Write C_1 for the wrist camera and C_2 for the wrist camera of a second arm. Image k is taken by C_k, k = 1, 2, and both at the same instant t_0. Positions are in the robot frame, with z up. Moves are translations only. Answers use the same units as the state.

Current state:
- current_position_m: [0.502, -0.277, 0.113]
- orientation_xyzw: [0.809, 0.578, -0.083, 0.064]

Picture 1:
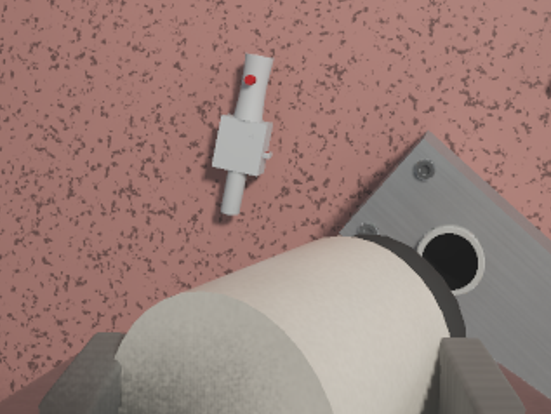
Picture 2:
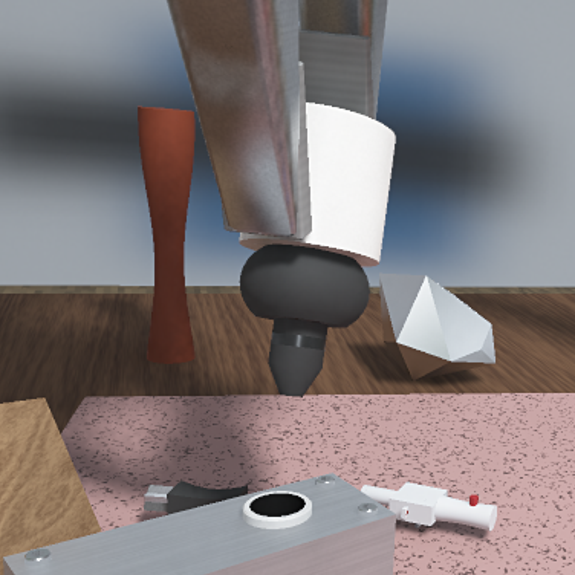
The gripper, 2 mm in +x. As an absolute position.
[0.504, -0.277, 0.113]
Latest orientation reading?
[0.809, 0.578, -0.083, 0.064]
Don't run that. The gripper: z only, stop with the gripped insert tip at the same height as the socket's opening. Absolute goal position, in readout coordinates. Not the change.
[0.502, -0.277, 0.083]
